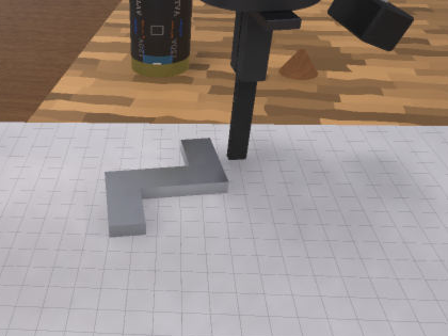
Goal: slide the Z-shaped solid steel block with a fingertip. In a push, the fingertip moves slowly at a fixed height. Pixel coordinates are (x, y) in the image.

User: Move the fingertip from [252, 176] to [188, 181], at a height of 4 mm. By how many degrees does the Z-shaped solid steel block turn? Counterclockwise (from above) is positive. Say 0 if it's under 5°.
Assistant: 0

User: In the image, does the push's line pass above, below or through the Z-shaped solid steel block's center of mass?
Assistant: Through it

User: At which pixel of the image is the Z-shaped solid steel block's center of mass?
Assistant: [165, 182]

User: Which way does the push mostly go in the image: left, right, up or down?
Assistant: left
